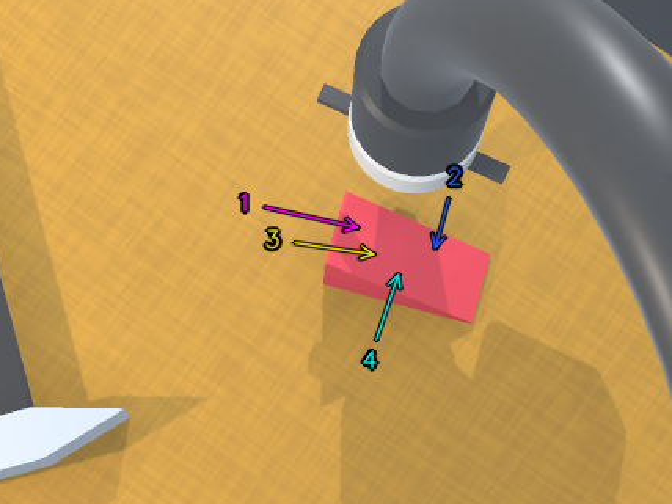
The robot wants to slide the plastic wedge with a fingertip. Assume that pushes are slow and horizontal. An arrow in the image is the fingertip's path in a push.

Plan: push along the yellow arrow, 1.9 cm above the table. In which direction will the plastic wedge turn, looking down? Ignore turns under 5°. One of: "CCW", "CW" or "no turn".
no turn

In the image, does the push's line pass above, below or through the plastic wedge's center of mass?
Through it

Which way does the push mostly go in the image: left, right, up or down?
right

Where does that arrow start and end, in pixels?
From [294, 242] to [373, 254]
